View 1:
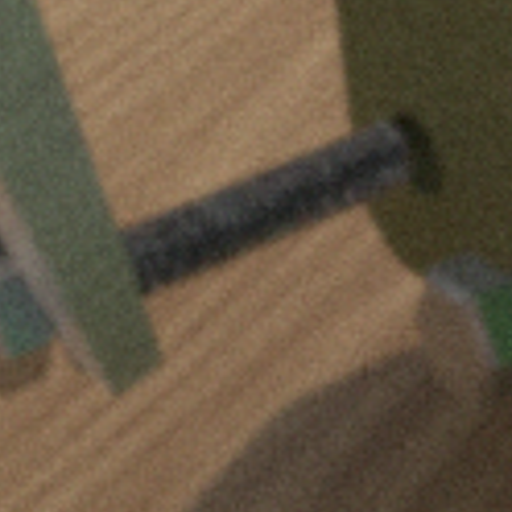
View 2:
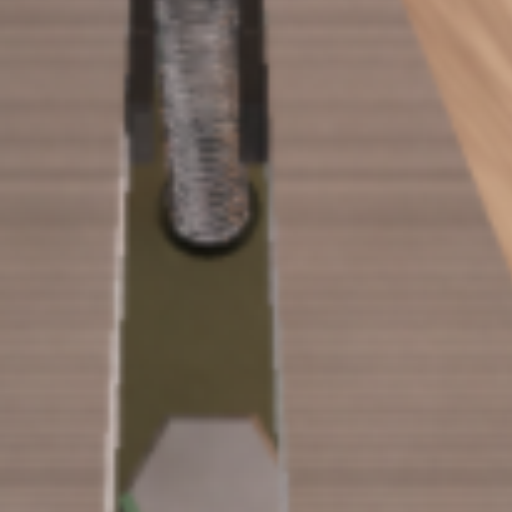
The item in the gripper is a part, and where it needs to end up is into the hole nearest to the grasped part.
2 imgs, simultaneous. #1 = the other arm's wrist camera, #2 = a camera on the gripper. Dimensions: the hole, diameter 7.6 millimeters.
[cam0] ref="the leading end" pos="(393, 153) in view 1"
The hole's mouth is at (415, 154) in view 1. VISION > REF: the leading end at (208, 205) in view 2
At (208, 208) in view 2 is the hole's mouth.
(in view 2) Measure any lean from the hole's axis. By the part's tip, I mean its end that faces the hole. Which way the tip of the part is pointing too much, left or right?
It points too much to the right.
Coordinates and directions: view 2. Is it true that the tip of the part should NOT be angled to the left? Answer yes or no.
no
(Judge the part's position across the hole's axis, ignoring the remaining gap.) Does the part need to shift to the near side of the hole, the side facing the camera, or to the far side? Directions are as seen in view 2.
far
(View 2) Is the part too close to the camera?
Yes.
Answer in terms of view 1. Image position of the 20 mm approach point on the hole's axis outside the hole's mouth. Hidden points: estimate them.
(199, 238)
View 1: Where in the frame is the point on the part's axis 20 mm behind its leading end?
(179, 244)
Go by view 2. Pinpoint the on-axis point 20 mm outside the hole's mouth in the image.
(209, 52)
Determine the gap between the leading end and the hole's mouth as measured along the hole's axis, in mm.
2 mm
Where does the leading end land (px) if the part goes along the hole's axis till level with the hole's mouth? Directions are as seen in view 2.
(208, 219)
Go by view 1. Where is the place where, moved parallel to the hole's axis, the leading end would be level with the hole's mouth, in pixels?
(414, 145)
